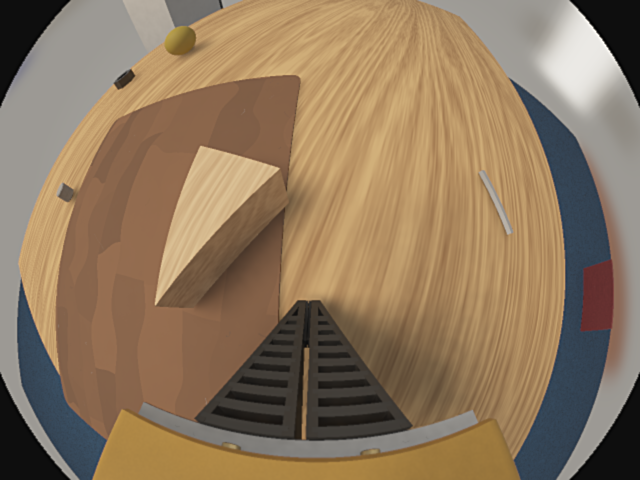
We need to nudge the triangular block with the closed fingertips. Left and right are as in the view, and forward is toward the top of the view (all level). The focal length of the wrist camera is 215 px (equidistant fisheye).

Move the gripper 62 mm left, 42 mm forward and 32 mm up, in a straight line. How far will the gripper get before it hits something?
About 48 mm
